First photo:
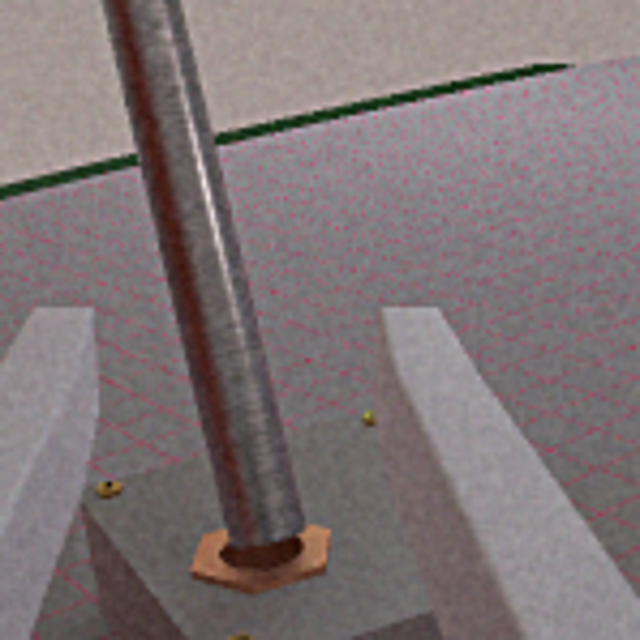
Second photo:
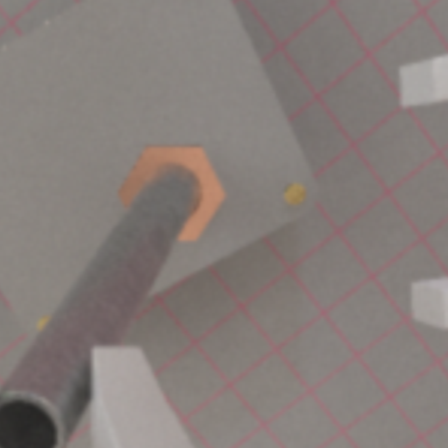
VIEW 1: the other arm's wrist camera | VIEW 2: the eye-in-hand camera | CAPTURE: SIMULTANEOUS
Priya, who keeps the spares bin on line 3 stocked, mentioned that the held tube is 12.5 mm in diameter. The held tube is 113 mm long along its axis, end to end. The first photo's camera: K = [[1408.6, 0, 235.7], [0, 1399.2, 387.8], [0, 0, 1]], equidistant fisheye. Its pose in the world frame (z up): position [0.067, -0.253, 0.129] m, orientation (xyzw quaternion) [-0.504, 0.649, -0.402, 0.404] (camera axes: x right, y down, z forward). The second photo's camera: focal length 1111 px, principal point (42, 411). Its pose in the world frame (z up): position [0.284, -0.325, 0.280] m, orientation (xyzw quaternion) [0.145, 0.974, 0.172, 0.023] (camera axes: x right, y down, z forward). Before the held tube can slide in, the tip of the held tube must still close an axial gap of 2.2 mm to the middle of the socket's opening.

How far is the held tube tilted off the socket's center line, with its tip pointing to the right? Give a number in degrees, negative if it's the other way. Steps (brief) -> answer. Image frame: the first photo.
Tip at (268, 537)
50 mm back along its center line: (195, 232)
If it were straight, that would be at (230, 234)
The difference has a component of 34.8 px to the left
At about 6.58 px/mm, that's 34.8 / 6.58 = 5.3 mm
Its tail end leans asin(5.3 / 50) = 6° that way, so its tip points to the right
Answer: +6

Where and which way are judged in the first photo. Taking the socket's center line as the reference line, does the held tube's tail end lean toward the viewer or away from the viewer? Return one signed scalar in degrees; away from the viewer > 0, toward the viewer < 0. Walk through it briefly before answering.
If it were straight, the held tube would be seen about 63° from end-on
It's seen about 81° from end-on
Its tail end leans 81 - 63 = 18° away from the viewer, so its tip points toward the viewer
Answer: +18
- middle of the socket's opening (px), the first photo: (261, 549)
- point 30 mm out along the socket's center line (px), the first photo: (239, 375)
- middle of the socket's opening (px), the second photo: (171, 194)
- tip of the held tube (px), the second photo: (172, 190)
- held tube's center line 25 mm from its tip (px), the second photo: (150, 226)
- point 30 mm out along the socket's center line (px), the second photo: (188, 217)
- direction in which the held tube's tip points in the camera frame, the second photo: [0.28, -0.47, 0.84]
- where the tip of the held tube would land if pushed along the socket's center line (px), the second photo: (171, 188)
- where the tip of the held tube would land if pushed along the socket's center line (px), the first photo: (270, 549)
